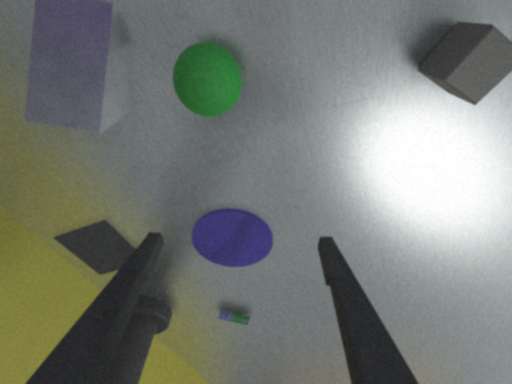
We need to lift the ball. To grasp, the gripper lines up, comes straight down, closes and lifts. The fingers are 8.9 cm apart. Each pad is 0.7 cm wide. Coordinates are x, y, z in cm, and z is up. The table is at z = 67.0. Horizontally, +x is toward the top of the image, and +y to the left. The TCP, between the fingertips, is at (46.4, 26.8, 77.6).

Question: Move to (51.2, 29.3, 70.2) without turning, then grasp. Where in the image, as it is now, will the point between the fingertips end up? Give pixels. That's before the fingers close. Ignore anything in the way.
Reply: (210, 113)

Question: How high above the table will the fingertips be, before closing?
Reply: 3.2 cm

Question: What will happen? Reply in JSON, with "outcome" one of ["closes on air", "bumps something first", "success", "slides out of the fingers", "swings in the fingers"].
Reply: {"outcome": "slides out of the fingers"}

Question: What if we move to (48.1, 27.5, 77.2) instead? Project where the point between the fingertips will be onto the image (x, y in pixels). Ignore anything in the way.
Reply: (227, 212)

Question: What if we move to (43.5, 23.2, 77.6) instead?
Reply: (298, 271)
